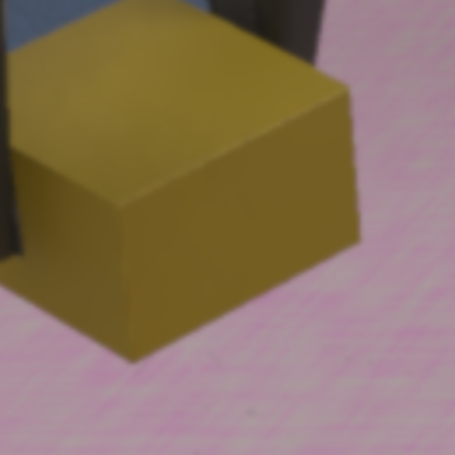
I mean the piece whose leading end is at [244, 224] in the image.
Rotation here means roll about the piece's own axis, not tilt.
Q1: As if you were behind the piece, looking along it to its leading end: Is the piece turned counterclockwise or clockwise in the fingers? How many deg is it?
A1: clockwise, 9 degrees
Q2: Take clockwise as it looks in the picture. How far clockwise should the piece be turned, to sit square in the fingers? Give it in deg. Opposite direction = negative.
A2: +9
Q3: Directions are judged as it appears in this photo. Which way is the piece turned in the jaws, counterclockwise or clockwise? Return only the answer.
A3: counterclockwise
